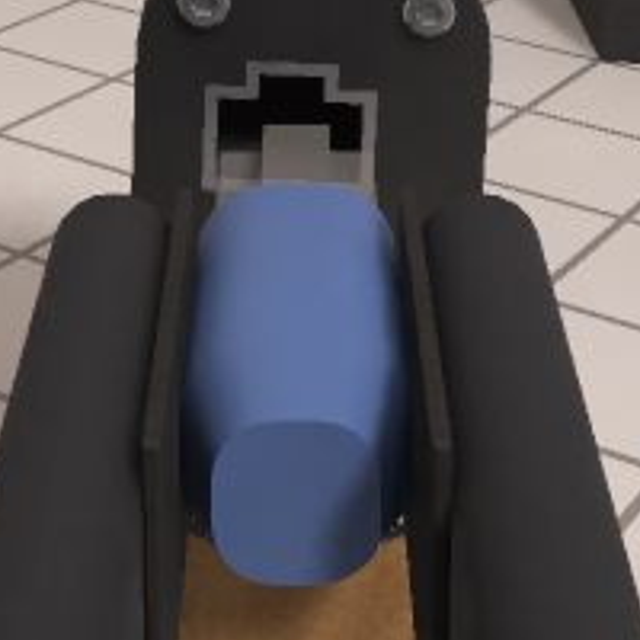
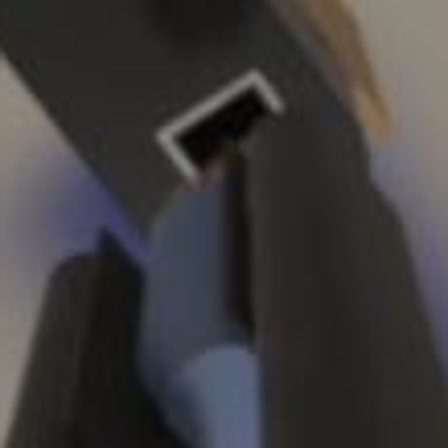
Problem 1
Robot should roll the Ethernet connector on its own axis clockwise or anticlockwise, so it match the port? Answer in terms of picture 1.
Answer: clockwise
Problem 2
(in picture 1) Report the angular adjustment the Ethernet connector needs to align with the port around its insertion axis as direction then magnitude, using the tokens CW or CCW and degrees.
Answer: CW 2.5
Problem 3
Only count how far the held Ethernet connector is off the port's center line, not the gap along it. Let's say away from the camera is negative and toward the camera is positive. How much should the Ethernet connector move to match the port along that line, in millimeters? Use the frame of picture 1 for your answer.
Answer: -1 mm
